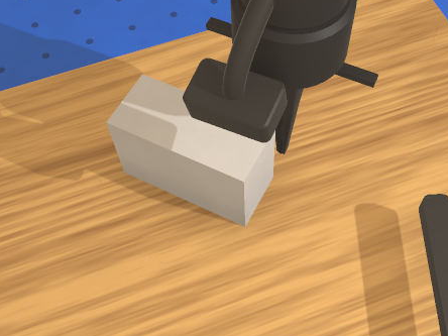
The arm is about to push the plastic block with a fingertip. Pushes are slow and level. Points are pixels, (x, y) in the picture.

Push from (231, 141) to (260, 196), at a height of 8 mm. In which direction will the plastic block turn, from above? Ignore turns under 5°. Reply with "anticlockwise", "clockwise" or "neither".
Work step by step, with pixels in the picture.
In the picture, it goes mostly down.
The center of mass is at (194, 151). Projected to the push's height, it's at (197, 169).
The push's line passes right of the center of mass.
Pushing down, right of the center of mass, turns it clockwise.
Answer: clockwise
